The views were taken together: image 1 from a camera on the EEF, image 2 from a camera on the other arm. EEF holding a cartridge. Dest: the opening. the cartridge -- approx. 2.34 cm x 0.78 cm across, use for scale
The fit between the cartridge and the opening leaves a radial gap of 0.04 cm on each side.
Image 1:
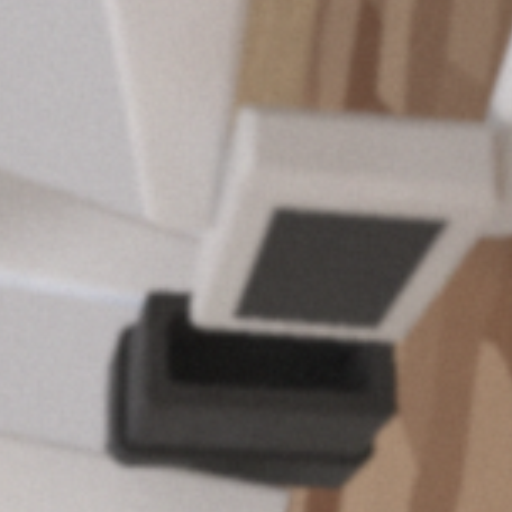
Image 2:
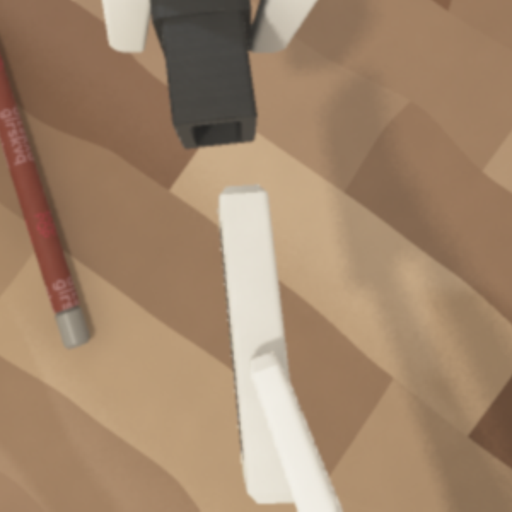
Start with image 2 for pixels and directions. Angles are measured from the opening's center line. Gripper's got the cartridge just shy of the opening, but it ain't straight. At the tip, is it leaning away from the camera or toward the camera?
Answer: Away
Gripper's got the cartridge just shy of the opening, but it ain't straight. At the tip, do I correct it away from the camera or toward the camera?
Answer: Toward
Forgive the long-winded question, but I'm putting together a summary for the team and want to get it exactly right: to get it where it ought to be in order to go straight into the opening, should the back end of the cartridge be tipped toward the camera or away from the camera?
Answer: Away
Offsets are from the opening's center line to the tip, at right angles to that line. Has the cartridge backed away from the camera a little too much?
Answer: Yes
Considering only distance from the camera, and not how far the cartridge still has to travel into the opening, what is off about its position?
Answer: It is too far from the camera
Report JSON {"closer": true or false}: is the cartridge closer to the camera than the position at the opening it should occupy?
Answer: {"closer": false}
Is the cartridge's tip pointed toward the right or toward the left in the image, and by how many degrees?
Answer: Toward the right, 2°
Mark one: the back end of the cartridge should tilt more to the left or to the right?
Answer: right
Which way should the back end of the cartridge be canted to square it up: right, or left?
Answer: It should be canted right.
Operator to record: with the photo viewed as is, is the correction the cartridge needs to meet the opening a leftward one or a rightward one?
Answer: Leftward
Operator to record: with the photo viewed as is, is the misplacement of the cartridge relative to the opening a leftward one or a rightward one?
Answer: Rightward
